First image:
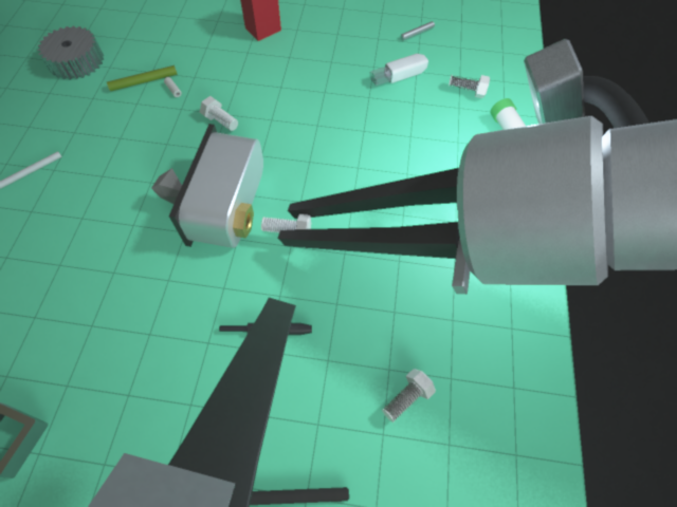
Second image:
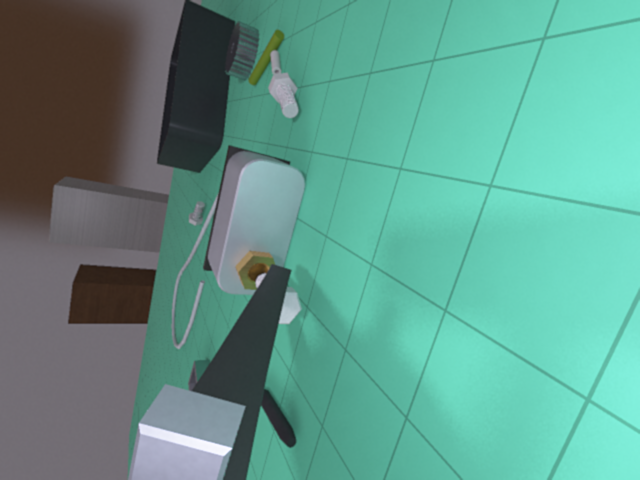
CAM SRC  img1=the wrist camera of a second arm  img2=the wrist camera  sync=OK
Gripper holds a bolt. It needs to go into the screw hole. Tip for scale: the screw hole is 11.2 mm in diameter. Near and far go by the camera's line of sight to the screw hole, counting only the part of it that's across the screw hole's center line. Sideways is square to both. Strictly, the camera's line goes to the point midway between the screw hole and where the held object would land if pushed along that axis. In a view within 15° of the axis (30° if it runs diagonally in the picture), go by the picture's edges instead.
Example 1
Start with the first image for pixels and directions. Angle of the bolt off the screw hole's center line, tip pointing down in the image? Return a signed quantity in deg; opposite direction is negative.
4.1
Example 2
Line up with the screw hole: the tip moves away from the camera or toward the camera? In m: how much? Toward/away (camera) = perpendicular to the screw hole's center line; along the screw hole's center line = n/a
0.0000 m
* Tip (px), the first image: [263, 224]
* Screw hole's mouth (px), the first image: [248, 221]
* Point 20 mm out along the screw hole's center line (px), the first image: [277, 226]
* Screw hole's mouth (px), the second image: [259, 273]
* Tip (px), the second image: [264, 281]
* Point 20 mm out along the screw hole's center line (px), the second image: [270, 290]
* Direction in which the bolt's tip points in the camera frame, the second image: [-0.43, -0.28, 0.86]
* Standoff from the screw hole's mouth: 0.0101 m
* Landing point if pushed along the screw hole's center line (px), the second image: [259, 273]
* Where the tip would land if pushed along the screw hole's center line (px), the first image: [248, 221]
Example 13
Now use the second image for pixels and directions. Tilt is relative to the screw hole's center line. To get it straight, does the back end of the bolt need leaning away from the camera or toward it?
Away from the camera
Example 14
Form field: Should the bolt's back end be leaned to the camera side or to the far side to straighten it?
The back end should be leaned 3.9° to the far side.
